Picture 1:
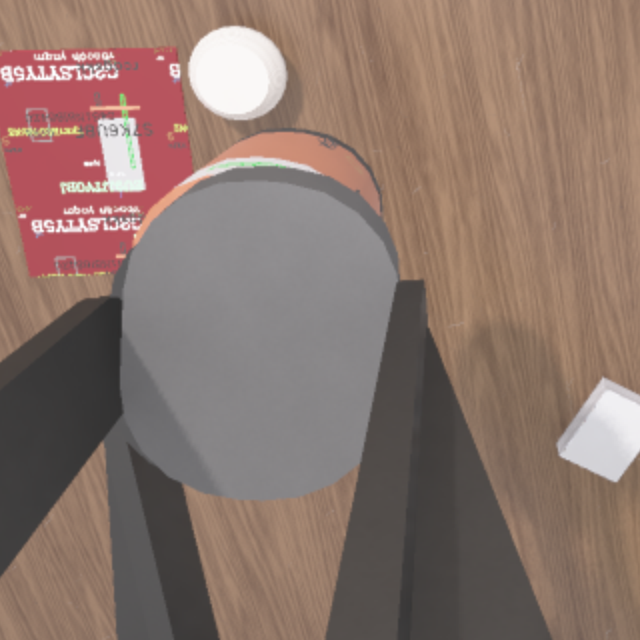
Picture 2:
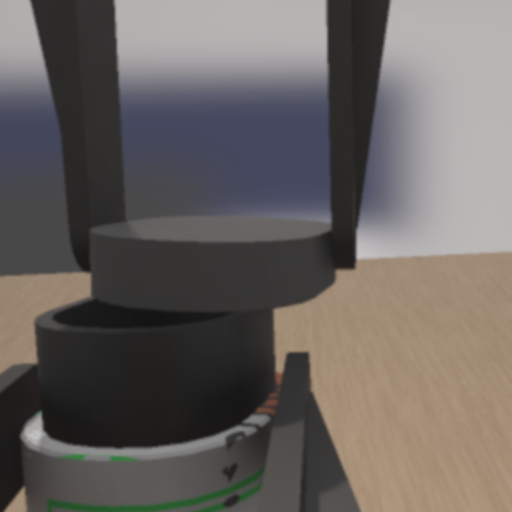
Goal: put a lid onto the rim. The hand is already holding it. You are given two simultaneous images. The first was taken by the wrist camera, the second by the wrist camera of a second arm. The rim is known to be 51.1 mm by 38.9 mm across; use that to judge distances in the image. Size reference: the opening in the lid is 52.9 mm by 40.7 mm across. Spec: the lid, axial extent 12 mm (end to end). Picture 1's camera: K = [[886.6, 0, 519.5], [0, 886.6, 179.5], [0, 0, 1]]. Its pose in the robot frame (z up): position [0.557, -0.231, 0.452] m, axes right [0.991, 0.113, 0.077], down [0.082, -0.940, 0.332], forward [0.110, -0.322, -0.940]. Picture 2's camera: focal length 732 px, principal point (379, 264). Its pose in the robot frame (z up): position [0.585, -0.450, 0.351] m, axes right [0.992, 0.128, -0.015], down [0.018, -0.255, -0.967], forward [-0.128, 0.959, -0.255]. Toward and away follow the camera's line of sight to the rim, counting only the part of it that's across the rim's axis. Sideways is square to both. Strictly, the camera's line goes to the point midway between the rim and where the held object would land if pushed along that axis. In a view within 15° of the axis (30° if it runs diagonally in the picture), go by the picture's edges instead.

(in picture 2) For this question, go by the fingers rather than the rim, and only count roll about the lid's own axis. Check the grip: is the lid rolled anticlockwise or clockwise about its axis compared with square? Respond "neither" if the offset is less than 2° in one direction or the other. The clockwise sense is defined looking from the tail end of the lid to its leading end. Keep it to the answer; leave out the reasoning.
clockwise
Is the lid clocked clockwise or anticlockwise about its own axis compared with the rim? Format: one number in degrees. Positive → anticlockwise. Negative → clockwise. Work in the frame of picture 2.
-1
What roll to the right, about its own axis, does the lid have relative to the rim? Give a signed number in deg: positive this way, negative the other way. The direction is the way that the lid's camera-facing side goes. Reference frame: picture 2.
-1
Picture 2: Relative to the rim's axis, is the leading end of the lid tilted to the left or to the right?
left
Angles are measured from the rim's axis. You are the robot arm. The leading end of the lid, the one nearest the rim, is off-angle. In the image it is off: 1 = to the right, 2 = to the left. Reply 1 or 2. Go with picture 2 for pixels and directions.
2
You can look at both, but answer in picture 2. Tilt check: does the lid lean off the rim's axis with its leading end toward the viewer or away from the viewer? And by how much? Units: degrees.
away, 1°
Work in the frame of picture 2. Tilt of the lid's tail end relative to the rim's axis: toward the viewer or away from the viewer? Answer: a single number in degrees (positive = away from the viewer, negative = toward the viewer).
-1
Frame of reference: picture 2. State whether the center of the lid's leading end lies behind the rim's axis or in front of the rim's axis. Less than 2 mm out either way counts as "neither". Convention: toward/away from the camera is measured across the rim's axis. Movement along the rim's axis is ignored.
behind
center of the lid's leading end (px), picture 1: (272, 319)
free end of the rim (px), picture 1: (219, 354)
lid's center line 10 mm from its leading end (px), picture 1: (263, 341)
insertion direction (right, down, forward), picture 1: [-0.08, -0.21, 0.97]
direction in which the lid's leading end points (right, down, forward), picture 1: [-0.12, -0.21, 0.97]
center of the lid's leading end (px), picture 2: (223, 285)
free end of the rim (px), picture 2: (164, 303)
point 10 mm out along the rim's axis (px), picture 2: (161, 253)
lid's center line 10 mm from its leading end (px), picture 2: (223, 237)
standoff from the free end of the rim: 2.4 mm
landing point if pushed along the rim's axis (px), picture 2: (223, 296)
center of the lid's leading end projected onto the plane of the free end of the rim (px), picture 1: (274, 314)
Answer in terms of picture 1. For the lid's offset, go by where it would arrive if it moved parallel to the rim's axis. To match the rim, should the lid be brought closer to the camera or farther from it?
Farther
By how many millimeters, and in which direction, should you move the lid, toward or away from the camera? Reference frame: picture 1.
11.5 mm away from the camera
